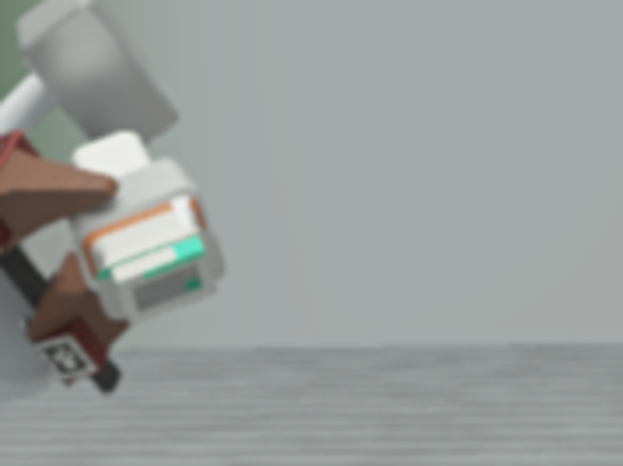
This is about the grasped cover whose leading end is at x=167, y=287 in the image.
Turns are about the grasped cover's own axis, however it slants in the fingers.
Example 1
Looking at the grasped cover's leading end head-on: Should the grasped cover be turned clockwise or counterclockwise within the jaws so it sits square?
Counterclockwise
